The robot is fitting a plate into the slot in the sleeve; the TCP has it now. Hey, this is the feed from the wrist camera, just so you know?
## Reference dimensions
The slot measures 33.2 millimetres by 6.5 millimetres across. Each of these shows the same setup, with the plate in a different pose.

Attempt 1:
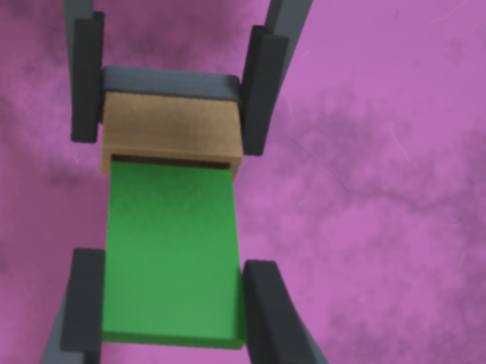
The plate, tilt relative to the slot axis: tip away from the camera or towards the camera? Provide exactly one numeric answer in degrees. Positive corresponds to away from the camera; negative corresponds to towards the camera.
0

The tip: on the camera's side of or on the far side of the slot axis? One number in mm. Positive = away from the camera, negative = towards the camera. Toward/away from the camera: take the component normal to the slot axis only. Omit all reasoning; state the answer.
0.0

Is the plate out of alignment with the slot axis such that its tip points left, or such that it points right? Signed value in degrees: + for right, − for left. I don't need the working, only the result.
0
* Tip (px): (170, 172)
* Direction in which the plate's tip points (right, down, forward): [0.03, -0.84, 0.55]

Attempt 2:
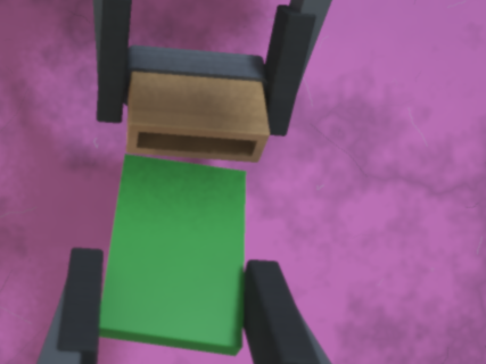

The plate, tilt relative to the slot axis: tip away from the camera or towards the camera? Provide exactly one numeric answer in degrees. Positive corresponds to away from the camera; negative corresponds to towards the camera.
-3

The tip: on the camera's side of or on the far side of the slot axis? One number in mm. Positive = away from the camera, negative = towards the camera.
0.2

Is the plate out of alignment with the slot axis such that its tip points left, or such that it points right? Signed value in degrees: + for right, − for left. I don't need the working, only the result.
6
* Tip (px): (183, 168)
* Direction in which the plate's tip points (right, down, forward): [0.12, -0.86, 0.49]

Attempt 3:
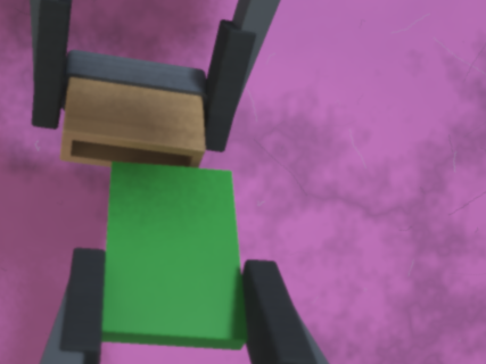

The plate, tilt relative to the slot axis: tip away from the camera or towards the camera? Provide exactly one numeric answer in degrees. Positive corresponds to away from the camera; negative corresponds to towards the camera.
0

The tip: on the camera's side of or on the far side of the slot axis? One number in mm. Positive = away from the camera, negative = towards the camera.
3.8

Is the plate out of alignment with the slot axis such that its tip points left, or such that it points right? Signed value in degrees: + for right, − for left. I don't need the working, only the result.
0
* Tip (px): (170, 172)
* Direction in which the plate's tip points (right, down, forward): [0.03, -0.84, 0.55]

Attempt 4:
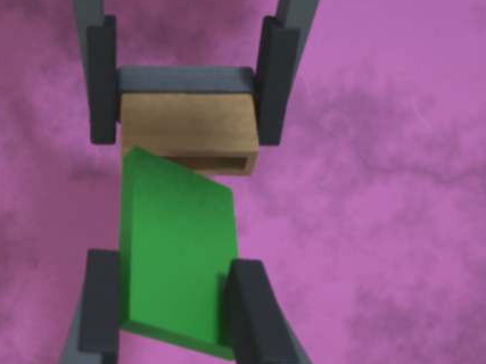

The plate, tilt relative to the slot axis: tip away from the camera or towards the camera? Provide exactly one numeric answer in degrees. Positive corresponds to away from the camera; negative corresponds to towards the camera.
4

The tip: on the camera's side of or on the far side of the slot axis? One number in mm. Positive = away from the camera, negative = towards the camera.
-3.0

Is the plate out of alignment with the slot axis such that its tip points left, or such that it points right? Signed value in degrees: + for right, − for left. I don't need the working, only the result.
1
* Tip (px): (179, 173)
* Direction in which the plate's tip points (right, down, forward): [0.03, -0.84, 0.55]

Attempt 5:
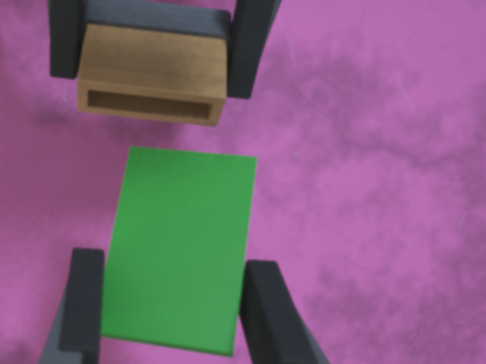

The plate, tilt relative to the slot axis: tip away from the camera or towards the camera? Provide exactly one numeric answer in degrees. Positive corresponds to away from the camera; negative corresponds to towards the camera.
-9

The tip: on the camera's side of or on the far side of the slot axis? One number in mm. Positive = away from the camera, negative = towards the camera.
5.5

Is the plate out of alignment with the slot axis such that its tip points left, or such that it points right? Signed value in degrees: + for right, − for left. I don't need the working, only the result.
6
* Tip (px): (192, 156)
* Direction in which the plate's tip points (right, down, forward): [0.18, -0.93, 0.32]

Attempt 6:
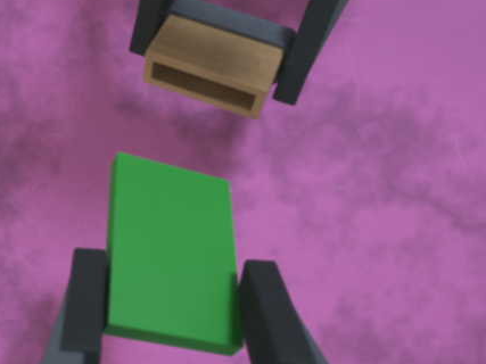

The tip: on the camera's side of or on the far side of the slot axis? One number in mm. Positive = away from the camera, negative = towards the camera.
2.0

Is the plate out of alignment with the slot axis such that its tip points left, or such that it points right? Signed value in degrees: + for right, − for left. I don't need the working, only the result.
-21
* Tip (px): (170, 173)
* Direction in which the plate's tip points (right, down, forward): [0.03, -0.84, 0.55]

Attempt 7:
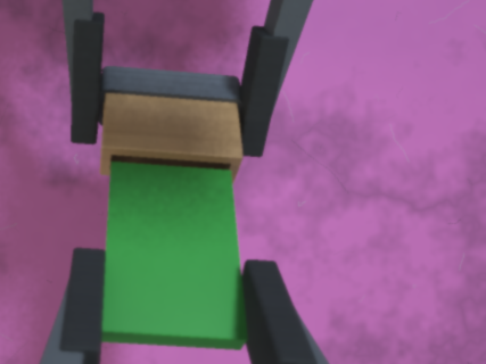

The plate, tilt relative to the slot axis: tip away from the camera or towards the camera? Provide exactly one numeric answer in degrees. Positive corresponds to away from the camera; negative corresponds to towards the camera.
0

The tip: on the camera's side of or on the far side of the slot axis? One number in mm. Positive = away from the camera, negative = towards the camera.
0.0

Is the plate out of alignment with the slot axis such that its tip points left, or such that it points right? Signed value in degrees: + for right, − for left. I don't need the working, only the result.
0
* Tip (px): (169, 173)
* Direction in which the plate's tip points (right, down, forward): [0.03, -0.84, 0.55]

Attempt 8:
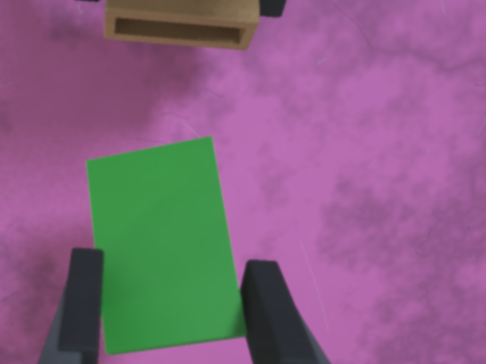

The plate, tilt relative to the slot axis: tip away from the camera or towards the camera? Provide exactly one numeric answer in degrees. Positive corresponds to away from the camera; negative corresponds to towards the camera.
0

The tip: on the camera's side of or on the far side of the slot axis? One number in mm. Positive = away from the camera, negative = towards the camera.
9.9

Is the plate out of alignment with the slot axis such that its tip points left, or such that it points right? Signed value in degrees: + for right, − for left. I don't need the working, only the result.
-10
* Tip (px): (149, 152)
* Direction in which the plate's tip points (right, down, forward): [-0.11, -0.95, 0.29]
